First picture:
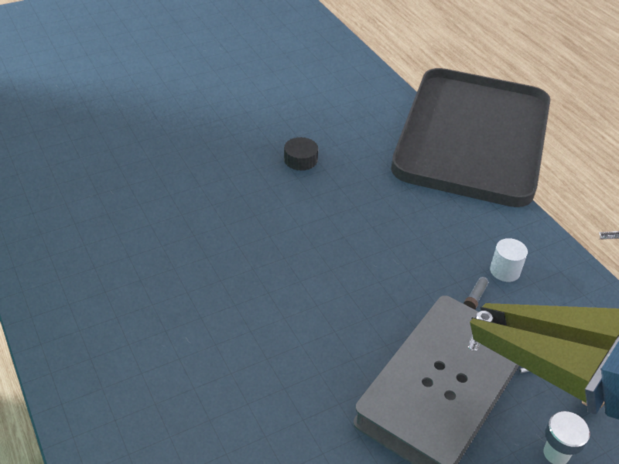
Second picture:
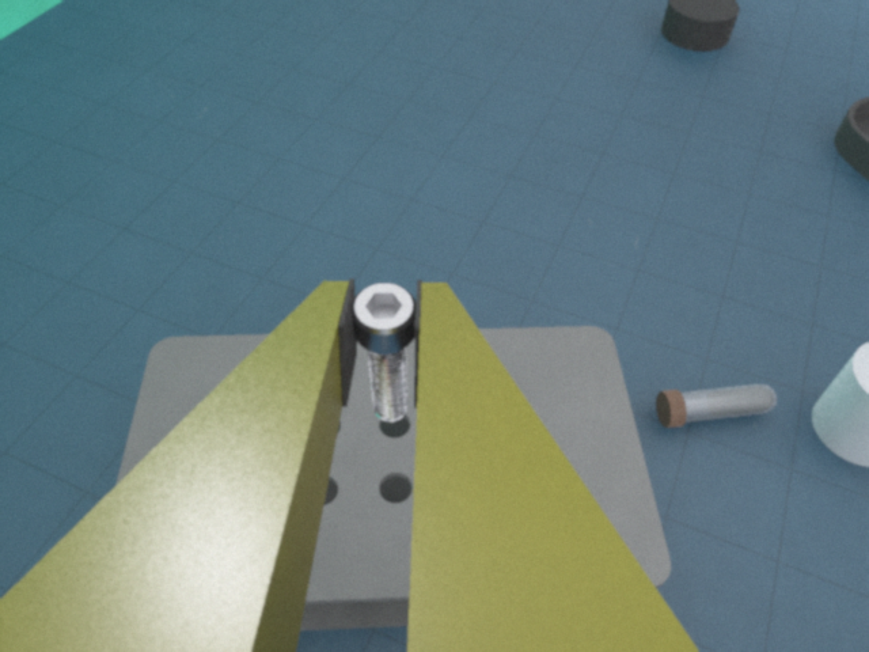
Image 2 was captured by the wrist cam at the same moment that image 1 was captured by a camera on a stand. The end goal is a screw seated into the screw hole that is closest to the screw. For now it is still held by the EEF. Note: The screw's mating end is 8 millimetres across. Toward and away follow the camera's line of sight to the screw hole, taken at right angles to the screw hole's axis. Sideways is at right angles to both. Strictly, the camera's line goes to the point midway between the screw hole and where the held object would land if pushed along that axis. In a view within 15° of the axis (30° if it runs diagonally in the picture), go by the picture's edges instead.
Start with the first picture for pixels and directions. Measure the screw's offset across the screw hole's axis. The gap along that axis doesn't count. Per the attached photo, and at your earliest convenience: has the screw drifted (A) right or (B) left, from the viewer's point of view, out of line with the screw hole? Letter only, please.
A

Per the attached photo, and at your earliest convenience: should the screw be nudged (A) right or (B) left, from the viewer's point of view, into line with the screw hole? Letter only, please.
B

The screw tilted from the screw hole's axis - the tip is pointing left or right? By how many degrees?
3° left

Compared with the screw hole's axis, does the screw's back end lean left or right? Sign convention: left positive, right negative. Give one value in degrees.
-3

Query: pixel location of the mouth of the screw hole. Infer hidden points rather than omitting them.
x=461, y=378

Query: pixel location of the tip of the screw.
x=473, y=346

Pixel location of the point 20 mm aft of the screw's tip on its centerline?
x=479, y=331

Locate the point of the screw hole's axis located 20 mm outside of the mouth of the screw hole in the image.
x=466, y=363

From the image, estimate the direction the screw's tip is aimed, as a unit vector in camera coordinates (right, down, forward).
[-0.08, 0.69, 0.72]

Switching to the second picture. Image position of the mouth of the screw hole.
x=395, y=487

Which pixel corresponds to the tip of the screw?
x=390, y=407

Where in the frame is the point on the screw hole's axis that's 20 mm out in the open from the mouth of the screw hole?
x=393, y=452

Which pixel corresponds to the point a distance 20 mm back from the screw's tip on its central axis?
x=387, y=359

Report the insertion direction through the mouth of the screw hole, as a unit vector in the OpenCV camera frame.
[-0.01, 0.63, 0.78]

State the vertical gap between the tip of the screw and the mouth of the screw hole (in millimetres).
42.8

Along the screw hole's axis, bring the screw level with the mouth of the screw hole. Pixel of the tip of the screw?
x=395, y=491

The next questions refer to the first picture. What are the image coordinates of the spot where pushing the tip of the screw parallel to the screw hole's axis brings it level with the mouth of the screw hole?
x=463, y=378
